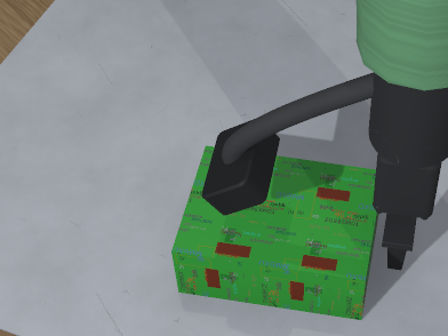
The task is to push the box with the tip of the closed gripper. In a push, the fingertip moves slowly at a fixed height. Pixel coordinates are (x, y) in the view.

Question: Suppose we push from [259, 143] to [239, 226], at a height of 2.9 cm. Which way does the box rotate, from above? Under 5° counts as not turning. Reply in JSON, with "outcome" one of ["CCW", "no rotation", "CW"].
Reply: {"outcome": "CCW"}
